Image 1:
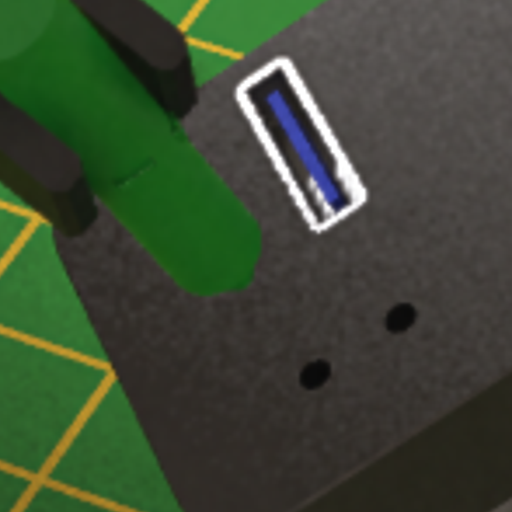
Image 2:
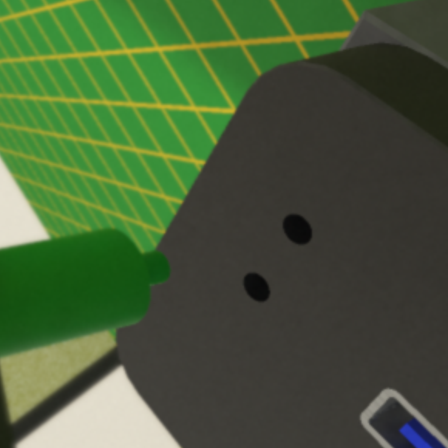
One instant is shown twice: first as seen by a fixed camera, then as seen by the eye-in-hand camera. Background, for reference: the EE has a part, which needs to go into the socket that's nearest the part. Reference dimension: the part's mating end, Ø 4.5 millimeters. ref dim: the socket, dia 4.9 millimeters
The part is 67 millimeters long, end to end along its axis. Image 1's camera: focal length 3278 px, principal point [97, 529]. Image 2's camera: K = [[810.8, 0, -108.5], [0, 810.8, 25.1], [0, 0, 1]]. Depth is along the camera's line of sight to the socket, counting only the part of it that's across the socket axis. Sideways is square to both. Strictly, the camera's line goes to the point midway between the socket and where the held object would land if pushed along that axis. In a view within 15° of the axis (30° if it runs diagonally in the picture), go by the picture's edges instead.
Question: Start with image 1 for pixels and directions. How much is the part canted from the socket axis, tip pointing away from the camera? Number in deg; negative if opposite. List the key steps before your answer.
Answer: If it were straight, the part would be seen about 44° from end-on
It's seen about 36° from end-on
Its tail end leans 44 - 36 = 8° nearer to the camera, so its tip points further from the camera
Answer: 8

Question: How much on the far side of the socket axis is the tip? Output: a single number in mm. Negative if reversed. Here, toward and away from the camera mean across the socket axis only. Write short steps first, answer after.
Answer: Image 1: tip at [238, 276], socket at [315, 374]
Image 2: tip at [159, 266], socket at [297, 229]
Let g be the gap along the axis, d the offset away from image 1's camera, and s the offset to the right in image 1
s ≈ 0.5 mm
In image 1 it looks 16.1 mm out along the axis: 0.66 g + 0.75 d = 16.1
In image 2 it looks 18.6 mm out along the axis: 0.6 g - 0.43 d + 0.67 s = 18.6
Solving: g = 28.1 mm, d = -3.3 mm
Answer: -3.3
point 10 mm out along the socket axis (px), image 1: [283, 336]
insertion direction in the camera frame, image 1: [0.47, 0.47, 0.74]
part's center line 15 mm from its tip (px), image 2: [73, 285]
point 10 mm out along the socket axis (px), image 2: [258, 245]
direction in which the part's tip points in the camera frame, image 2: [0.90, -0.04, 0.43]
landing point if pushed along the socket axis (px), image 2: [277, 218]
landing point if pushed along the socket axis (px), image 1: [329, 386]

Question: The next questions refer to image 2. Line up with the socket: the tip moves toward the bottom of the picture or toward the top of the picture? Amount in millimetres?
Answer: 2.5 mm down

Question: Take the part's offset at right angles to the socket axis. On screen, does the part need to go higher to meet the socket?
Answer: No
